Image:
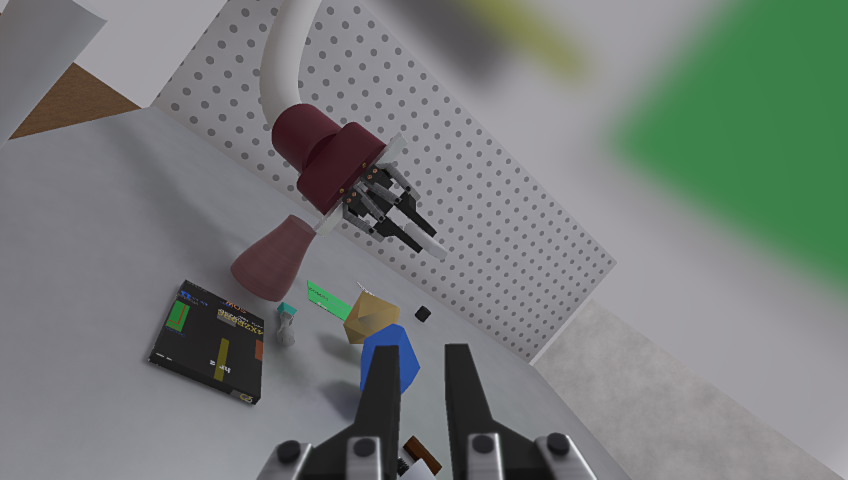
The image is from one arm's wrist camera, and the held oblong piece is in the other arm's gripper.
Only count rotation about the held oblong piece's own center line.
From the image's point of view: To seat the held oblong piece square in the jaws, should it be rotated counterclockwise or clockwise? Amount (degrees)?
6 deg clockwise

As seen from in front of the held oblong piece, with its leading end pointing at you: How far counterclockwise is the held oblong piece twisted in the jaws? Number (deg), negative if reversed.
6

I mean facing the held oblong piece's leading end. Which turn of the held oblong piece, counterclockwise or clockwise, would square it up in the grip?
clockwise
